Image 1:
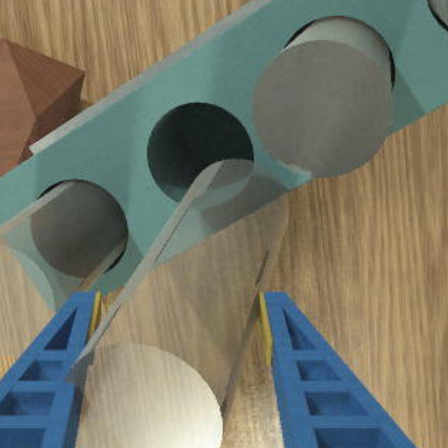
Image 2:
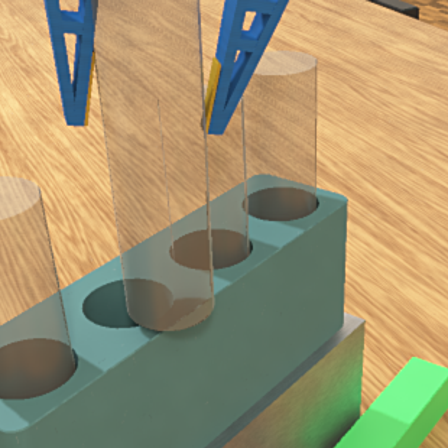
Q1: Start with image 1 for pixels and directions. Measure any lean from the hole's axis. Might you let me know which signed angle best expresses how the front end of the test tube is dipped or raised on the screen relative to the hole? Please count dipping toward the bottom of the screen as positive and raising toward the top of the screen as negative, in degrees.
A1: -4°
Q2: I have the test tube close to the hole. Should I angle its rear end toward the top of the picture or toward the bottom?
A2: Top
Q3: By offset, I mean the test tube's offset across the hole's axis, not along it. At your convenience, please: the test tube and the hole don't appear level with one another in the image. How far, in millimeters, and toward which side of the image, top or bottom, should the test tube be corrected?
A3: Toward the top, 12.9 mm
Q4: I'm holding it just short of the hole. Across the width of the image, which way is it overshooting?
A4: To the right.
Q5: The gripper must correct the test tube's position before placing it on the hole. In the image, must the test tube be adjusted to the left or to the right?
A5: To the left
